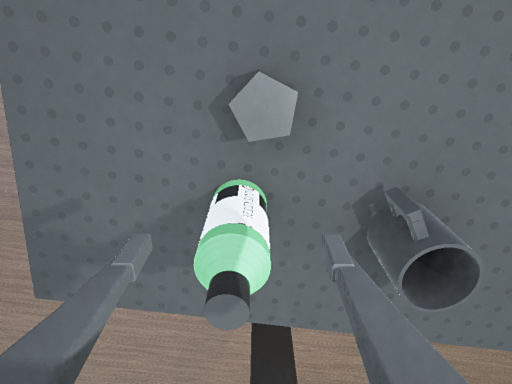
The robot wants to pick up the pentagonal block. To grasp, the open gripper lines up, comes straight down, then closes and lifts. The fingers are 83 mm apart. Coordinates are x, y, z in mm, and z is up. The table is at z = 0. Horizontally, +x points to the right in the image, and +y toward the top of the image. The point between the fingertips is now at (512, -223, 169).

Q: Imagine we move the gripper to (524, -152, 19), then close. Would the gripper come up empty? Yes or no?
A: Yes

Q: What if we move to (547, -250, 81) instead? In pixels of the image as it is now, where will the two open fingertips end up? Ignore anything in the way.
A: (235, 212) and (342, 212)

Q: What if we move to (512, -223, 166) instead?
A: (152, 238) and (319, 239)
